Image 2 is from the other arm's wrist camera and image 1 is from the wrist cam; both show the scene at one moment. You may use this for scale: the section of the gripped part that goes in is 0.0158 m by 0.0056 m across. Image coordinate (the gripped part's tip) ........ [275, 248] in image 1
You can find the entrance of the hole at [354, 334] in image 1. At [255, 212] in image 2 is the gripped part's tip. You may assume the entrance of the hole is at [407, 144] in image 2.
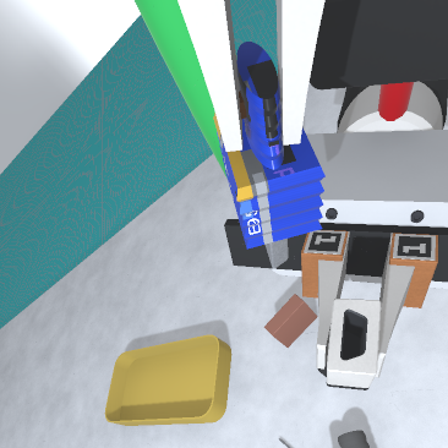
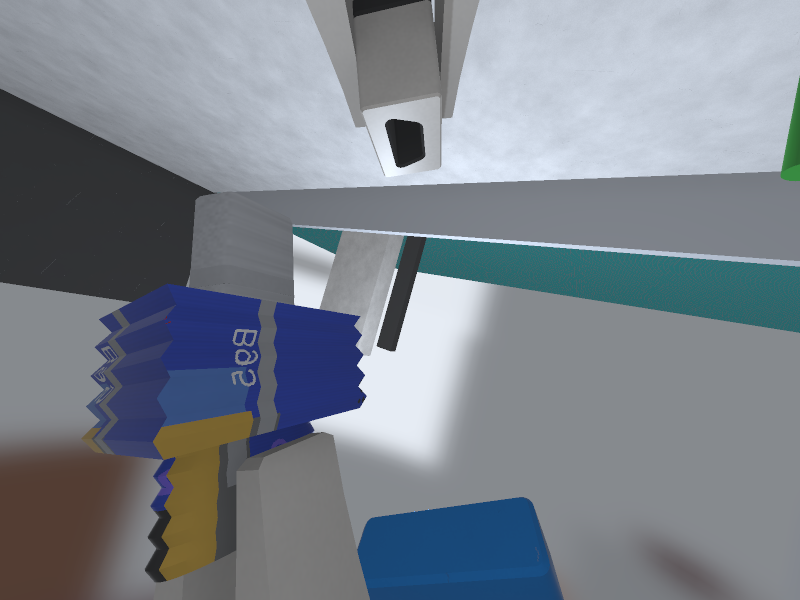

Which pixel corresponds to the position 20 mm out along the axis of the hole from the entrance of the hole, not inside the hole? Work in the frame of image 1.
[359, 308]

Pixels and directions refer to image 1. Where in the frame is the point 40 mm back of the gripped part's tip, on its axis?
[260, 105]

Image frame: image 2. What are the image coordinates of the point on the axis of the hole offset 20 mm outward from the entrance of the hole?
[415, 229]

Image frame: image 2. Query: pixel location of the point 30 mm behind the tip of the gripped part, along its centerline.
[252, 397]

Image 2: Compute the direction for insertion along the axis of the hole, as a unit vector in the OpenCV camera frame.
[-0.09, -0.99, 0.09]

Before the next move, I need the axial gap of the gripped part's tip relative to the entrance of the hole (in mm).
19.7 mm

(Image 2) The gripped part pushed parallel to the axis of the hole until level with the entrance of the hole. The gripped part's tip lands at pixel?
[250, 104]

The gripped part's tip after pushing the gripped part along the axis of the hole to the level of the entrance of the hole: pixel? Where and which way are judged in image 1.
[283, 280]

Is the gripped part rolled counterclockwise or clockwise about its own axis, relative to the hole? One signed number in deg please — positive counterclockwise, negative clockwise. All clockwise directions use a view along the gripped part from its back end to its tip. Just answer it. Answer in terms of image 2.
22.2

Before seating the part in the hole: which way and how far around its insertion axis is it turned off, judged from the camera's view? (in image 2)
counterclockwise 22.2°

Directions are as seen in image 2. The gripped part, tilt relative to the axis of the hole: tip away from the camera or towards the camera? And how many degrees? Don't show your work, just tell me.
Away, 8.6 degrees

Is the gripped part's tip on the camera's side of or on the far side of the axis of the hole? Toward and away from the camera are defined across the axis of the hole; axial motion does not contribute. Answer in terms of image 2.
Camera's side

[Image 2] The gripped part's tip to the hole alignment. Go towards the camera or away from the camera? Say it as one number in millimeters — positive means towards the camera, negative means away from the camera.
-10.4

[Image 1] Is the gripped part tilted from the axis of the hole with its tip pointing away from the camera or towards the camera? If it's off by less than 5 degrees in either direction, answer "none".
Towards

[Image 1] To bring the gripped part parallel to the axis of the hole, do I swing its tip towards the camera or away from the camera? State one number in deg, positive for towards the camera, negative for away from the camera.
-7.9
